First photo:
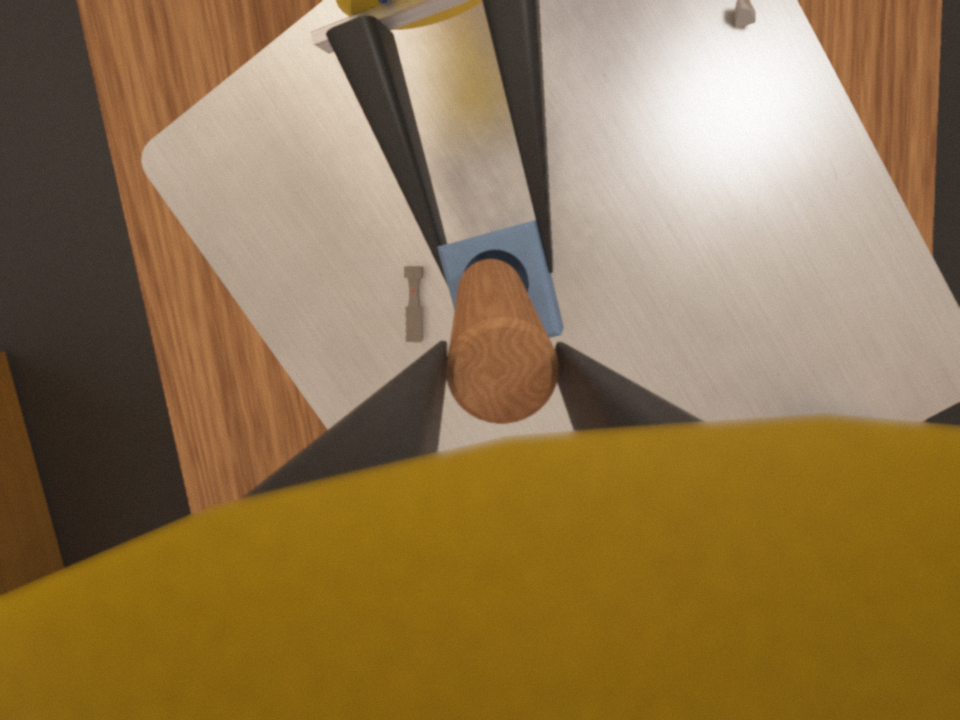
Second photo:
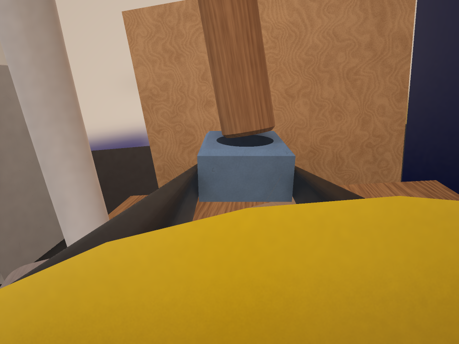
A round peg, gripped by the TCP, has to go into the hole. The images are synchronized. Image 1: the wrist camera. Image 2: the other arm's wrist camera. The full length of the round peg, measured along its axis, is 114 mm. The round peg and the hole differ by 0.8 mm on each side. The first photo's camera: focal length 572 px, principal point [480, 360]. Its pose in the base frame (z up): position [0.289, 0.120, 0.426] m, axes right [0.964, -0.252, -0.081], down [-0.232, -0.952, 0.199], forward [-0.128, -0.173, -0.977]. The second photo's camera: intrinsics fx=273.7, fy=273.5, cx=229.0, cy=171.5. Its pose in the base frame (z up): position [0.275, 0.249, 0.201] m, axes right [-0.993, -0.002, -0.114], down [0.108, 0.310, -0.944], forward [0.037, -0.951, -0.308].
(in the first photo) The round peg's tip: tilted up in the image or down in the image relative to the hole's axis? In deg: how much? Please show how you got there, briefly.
Tip at [490, 291]
50 mm back along its center line: [494, 316]
If it were straight, that would be at [465, 304]
The difference has a component of 11.8 px down in the image
At about 2.8 px/mm, that's 11.8 / 2.8 = 4.2 mm
Its tail end leans asin(4.2 / 50) = 5° that way, so its tip points up in the image
Final answer: 5 deg up
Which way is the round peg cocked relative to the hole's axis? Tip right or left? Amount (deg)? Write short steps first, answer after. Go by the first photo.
Tip at [490, 291]
50 mm back along its center line: [494, 316]
If it were straight, that would be at [465, 304]
The difference has a component of 28.1 px right
At about 2.76 px/mm, that's 28.1 / 2.76 = 10.2 mm
Its tail end leans asin(10.2 / 50) = 12° that way, so its tip points left
Final answer: 12 deg left
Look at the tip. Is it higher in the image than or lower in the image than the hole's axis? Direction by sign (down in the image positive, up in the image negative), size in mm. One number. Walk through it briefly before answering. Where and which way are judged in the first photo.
Tip at [490, 291], hole at [495, 284]
Gap along the axis ≈ 2.8 mm
Pushed straight in, it lands at [491, 290]
Its miss has a component of 6.6 px down in the image
Scale that way ≈ 2.27 px/mm
Offset = 6.6 / 2.27 = 2.9 mm
Final answer: 2.9
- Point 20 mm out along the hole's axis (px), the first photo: [486, 288]
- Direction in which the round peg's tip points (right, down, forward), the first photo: [-0.01, -0.30, 0.96]
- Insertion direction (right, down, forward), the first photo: [0.19, -0.21, 0.96]
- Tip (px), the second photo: [249, 133]
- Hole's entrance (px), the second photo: [244, 140]
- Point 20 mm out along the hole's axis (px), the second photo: [245, 101]
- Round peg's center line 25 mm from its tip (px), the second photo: [241, 85]
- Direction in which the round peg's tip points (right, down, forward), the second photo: [0.18, 0.97, 0.19]
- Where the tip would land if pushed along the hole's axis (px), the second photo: [248, 139]
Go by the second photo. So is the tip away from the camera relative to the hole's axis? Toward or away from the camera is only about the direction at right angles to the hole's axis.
Yes
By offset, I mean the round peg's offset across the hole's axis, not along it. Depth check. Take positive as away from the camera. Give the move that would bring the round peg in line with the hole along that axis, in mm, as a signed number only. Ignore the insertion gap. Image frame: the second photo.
-2.5
